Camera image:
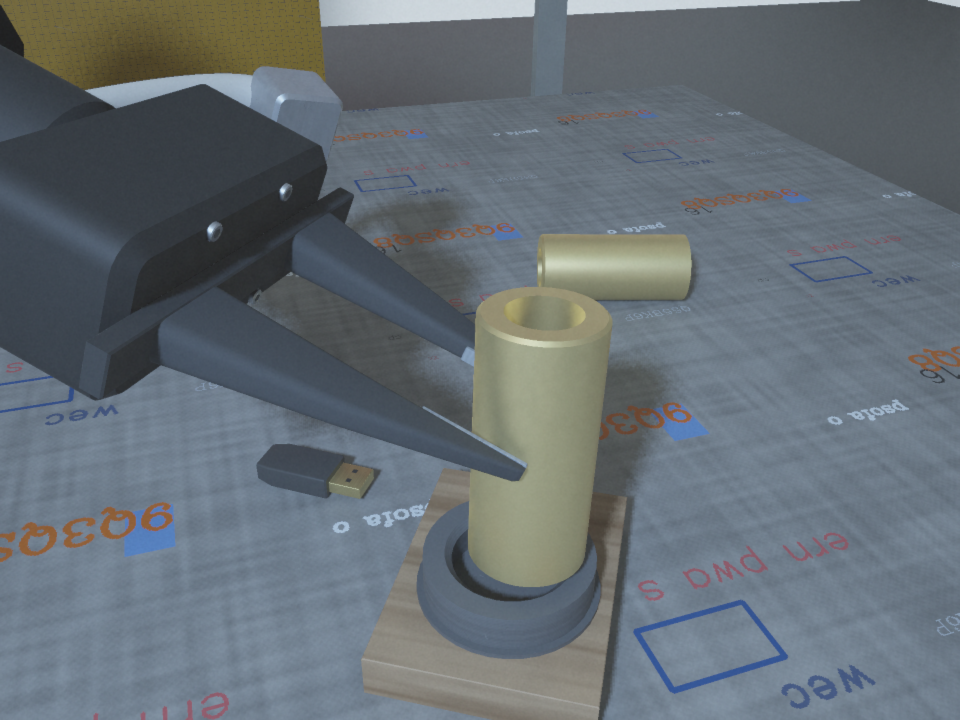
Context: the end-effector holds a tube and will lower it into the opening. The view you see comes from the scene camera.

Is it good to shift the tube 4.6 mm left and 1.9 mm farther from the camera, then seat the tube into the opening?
Not yet. Tilt the tube's rear end 3.4° closer to the camera, pivoting on its tip. Then make that move, and push it straight in.
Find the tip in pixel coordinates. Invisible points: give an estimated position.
[526, 545]
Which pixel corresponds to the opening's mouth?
[509, 551]
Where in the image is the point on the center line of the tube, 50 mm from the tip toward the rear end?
[538, 391]
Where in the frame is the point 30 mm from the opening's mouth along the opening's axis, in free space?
[513, 469]
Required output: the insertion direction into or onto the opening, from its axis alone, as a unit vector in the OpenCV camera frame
[-0.01, 0.85, 0.52]
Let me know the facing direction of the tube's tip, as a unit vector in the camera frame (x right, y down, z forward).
[-0.03, 0.88, 0.47]
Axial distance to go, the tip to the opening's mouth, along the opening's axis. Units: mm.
4.6 mm
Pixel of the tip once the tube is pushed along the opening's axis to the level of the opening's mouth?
[525, 557]
